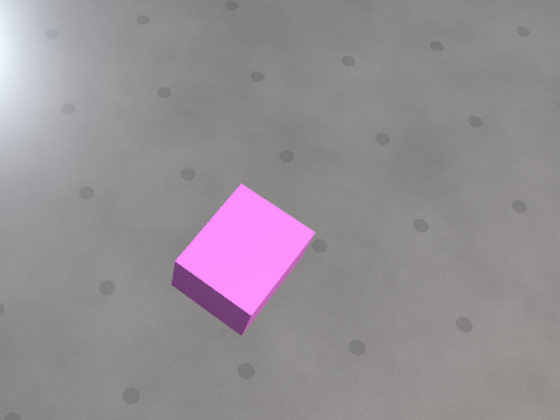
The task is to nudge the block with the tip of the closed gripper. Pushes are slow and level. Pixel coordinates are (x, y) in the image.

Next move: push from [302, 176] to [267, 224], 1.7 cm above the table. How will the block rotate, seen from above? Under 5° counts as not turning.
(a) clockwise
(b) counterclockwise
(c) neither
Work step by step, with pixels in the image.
In the image, it goes mostly down.
The center of mass is at [241, 259]. Projected to the push's height, it's at [243, 254].
The push's line passes through the center of mass.
Pushing down, through the center of mass, slides it with almost no turn.
Answer: c
